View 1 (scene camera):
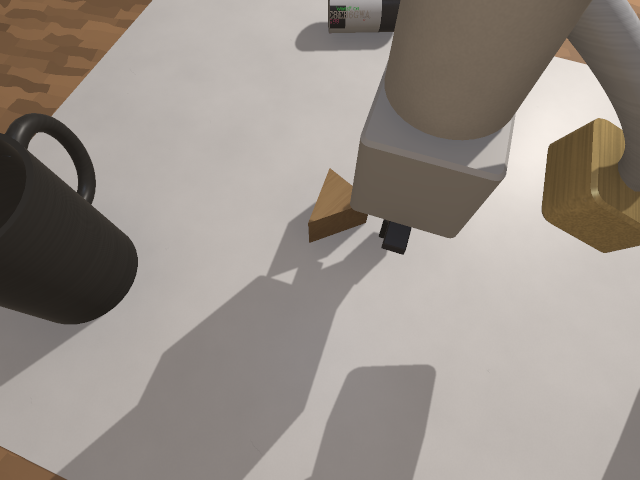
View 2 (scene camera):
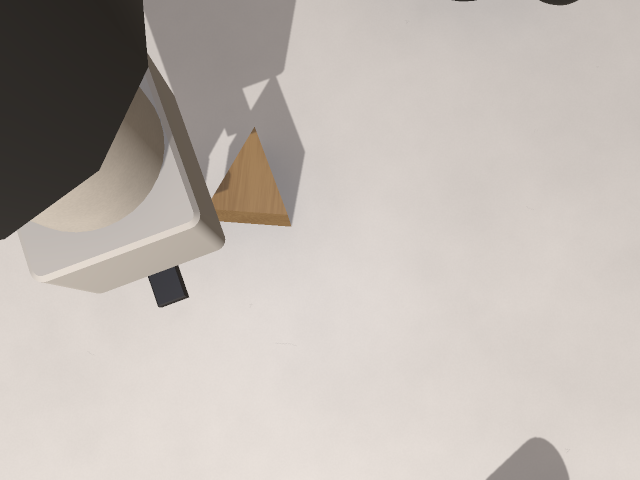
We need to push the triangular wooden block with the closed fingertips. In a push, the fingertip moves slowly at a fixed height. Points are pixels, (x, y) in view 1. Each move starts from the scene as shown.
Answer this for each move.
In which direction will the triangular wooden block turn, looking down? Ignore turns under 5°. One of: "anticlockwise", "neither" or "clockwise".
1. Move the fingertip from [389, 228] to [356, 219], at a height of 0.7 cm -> anticlockwise
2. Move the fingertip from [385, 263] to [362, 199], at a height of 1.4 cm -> anticlockwise
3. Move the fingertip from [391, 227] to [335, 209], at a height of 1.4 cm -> anticlockwise
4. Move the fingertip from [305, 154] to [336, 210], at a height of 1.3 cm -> clockwise
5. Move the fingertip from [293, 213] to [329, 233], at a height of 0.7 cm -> anticlockwise
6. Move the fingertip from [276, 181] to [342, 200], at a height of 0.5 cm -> clockwise
